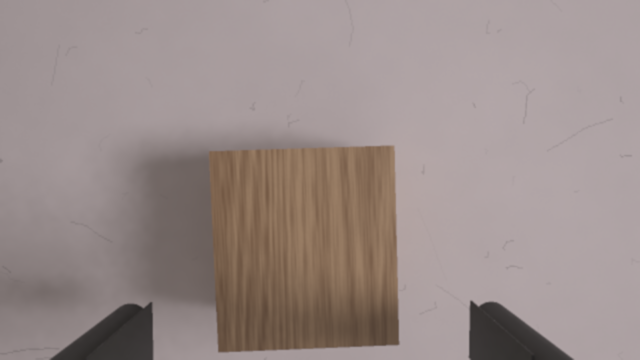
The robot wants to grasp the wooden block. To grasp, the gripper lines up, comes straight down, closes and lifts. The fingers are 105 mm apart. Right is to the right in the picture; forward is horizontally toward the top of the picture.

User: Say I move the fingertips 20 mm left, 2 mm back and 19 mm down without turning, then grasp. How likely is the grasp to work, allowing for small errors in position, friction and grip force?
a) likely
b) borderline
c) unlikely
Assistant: a

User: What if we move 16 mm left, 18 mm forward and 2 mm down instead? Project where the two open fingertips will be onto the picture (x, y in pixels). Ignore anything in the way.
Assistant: (105, 277) and (420, 275)
